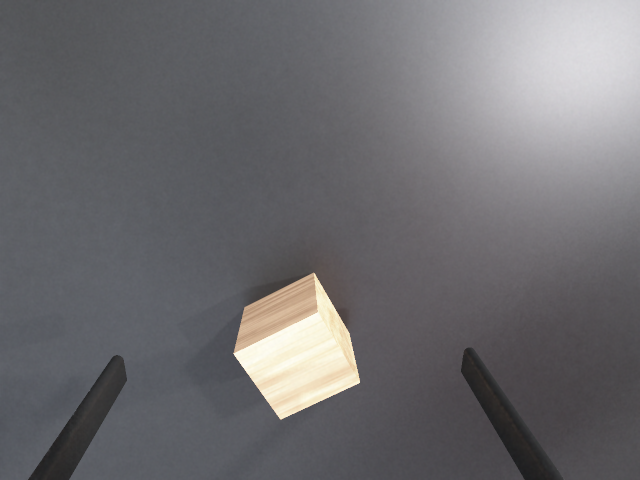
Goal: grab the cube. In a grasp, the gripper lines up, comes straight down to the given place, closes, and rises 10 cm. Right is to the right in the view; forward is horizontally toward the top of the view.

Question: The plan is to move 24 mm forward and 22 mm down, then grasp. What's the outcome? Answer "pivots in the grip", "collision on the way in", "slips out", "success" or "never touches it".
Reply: never touches it

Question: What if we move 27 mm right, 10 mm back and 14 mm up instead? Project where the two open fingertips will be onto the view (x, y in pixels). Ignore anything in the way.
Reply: (208, 424) and (562, 413)

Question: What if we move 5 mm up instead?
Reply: (119, 379) and (467, 370)

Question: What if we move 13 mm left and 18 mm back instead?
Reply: (94, 417) and (417, 407)

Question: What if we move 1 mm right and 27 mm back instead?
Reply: (143, 436) and (456, 426)
